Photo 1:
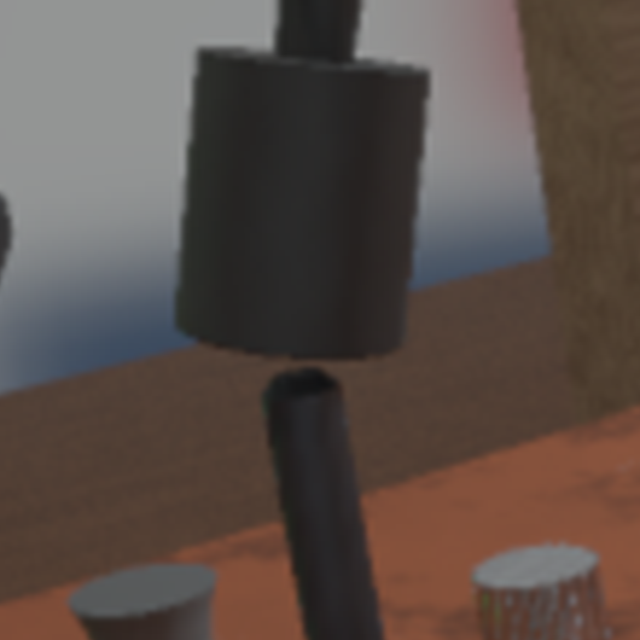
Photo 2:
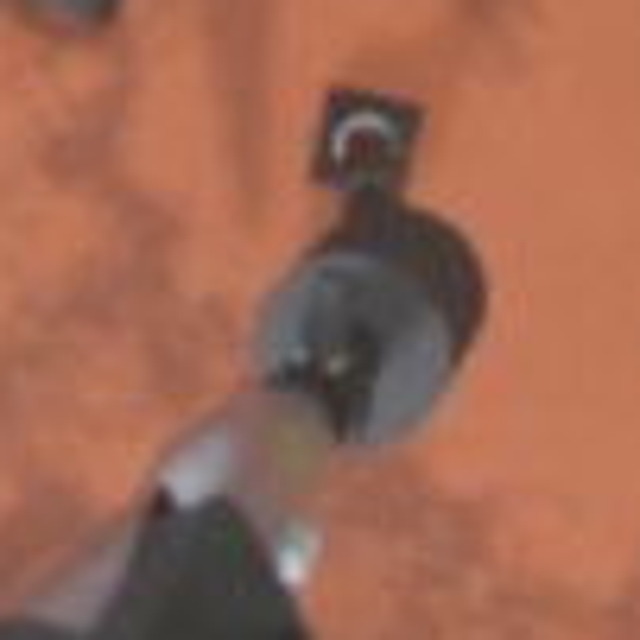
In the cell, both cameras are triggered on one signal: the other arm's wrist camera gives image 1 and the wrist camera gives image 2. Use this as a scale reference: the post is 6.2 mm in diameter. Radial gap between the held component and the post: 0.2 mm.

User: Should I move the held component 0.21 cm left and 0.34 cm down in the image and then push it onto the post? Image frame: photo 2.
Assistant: No. That move goes the wrong way. Tilt the held component's tail end 13° right and 5° up in the image, pivoting on its leading end. Shift the held component 0.21 cm left and 0.34 cm up in the image. Then guide it straight on.
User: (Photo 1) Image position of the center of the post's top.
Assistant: (297, 373)
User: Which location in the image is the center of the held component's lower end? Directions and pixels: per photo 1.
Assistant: (289, 335)
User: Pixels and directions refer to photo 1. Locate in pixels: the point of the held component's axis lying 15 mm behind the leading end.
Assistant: (306, 141)
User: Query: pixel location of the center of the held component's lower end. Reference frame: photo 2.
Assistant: (398, 292)
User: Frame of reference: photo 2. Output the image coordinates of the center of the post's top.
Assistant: (376, 255)
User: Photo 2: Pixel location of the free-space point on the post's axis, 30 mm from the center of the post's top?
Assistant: (382, 306)
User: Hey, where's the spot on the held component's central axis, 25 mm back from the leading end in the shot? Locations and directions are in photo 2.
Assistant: (339, 365)
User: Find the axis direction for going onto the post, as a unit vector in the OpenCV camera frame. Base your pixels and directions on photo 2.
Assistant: [0.00, -0.12, 0.99]
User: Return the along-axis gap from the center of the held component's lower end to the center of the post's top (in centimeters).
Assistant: 0.23
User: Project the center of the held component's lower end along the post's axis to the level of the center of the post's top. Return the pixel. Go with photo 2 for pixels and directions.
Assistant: (397, 288)
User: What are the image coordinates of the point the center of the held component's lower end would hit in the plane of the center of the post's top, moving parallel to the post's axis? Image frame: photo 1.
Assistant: (294, 363)
